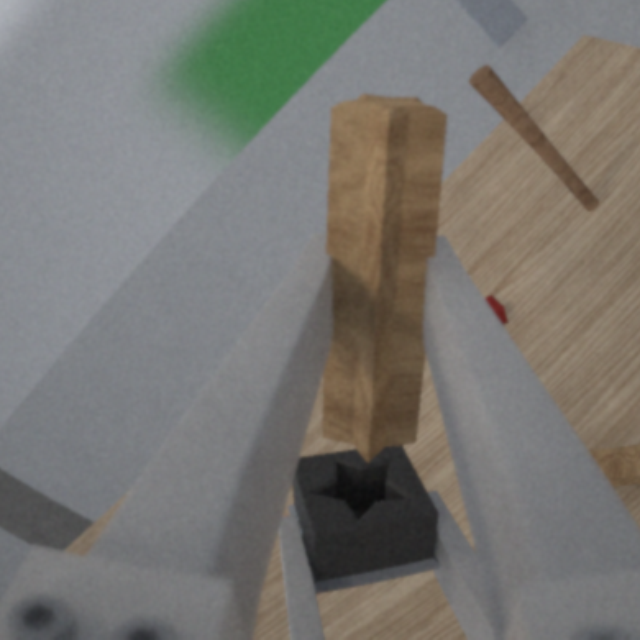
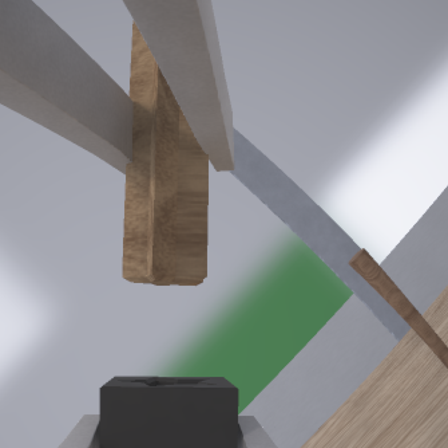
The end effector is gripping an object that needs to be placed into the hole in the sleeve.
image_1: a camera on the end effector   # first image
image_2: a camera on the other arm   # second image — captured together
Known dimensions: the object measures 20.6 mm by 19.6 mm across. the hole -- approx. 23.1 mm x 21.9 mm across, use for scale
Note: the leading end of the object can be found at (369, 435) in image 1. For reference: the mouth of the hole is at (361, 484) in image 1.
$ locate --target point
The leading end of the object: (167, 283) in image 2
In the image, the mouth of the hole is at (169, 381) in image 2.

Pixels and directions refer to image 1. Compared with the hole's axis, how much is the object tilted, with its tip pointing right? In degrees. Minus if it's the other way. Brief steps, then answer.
Tip at (369, 435)
50 mm back along its center line: (381, 232)
If it were straight, that would be at (375, 231)
The difference has a component of 6.7 px right
At about 5.22 px/mm, that's 6.7 / 5.22 = 1.3 mm
Its rear end leans asin(1.3 / 50) = 1° that way, so its tip points left
Answer: -1
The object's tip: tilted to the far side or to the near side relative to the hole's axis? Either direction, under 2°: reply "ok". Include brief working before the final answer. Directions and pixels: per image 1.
Tip at (369, 435)
50 mm back along its center line: (381, 232)
If it were straight, that would be at (375, 231)
The difference has a component of 0.7 px to the near side
At about 1.89 px/mm, that's 0.7 / 1.89 = 0.4 mm
Its rear end leans asin(0.4 / 50) = 0° that way
Answer: ok
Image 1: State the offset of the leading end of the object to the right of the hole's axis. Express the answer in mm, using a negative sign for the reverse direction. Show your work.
Tip at (369, 435), hole at (361, 484)
Gap along the axis ≈ 23.7 mm
Pushed straight in, it lands at (368, 505)
Its miss has a component of 7.2 px right
Scale that way ≈ 4.0 px/mm
Offset = 7.2 / 4.0 = 1.8 mm
Answer: 1.8
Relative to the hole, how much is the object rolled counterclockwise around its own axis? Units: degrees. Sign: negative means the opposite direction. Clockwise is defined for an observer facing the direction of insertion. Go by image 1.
0
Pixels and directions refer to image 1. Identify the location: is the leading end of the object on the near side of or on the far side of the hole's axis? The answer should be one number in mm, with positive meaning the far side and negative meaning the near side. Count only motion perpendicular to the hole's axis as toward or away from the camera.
-7.8
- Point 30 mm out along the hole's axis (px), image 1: (362, 393)
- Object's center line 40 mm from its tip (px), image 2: (171, 123)
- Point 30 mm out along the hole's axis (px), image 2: (169, 261)
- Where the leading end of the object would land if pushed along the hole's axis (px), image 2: (167, 384)
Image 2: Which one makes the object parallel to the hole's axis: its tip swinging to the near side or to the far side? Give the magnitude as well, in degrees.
Near side, 1°
